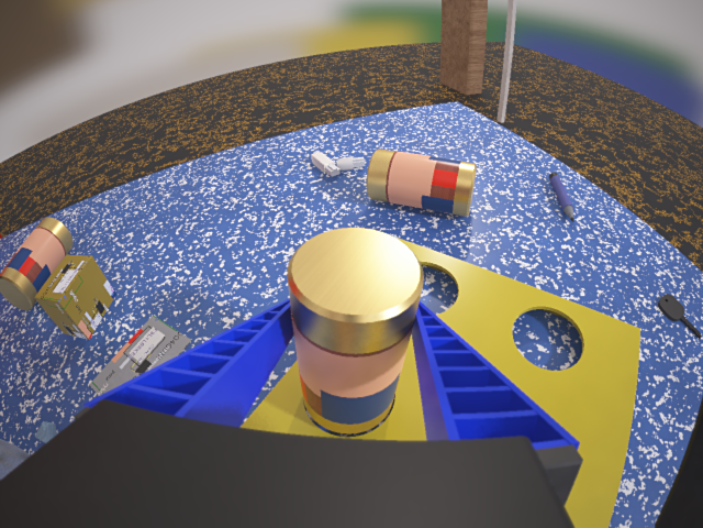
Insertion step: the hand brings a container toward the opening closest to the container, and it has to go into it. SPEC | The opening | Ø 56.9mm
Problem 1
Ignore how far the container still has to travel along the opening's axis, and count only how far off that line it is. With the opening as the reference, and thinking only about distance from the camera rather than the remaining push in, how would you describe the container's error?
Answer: Closer to the camera than the target

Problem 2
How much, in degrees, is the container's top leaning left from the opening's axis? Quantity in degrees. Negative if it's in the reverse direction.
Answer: -6

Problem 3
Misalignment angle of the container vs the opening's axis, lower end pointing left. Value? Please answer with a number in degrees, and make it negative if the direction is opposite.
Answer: +6

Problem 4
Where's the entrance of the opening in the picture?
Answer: [348, 394]

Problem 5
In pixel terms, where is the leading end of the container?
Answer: [348, 394]

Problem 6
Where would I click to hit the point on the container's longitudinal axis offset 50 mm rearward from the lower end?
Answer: [351, 346]

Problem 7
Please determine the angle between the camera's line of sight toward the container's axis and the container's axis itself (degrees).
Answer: 28°

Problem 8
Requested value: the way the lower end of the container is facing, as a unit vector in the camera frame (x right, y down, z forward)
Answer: [-0.05, 0.75, 0.66]

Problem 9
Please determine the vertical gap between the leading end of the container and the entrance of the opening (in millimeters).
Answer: 2.8 mm

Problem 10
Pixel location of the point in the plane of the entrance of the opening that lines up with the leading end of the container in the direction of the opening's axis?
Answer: [348, 396]
